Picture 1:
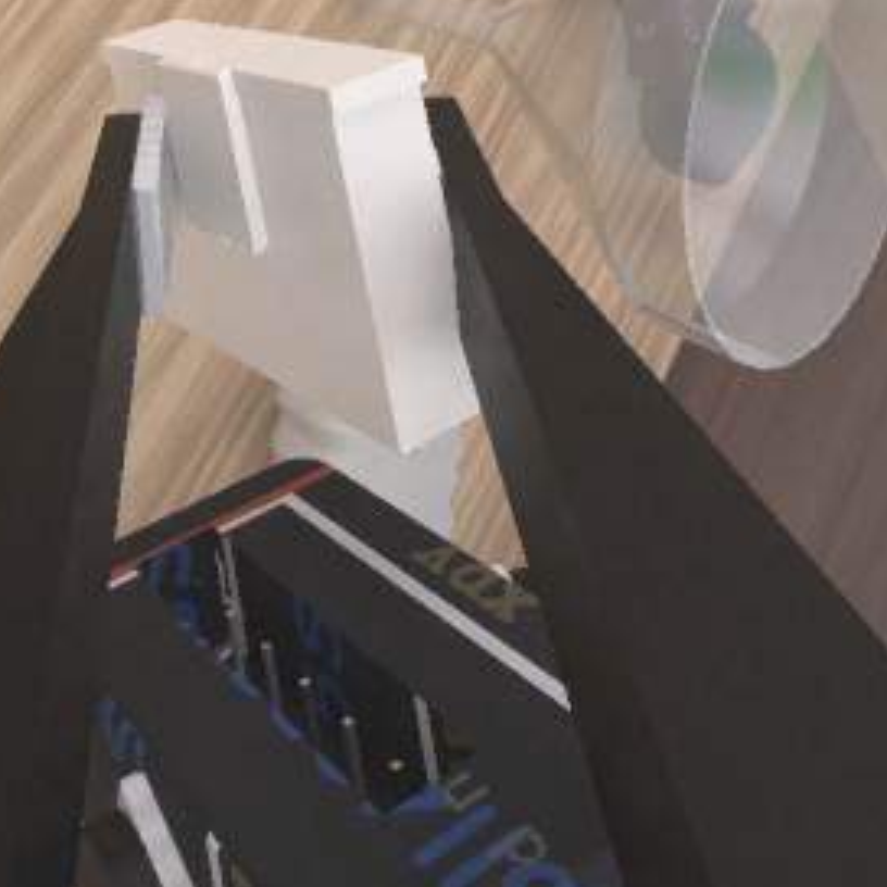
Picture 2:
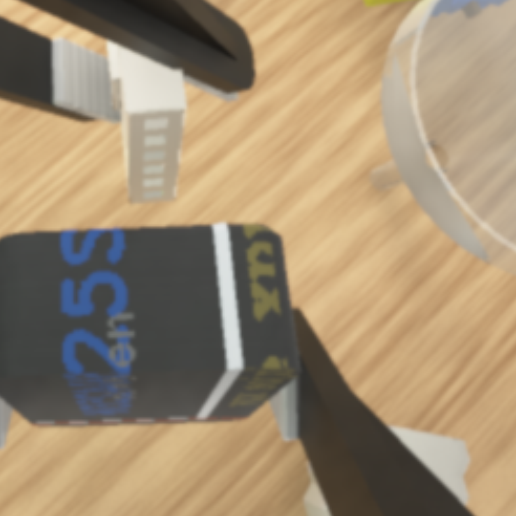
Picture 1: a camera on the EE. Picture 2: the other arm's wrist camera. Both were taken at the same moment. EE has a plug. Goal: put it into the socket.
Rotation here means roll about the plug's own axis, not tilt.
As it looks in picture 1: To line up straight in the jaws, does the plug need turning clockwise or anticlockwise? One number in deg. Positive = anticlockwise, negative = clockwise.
-32

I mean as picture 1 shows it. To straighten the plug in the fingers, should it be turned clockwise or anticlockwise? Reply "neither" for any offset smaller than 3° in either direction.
clockwise

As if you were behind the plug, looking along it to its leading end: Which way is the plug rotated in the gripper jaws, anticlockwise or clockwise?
anticlockwise
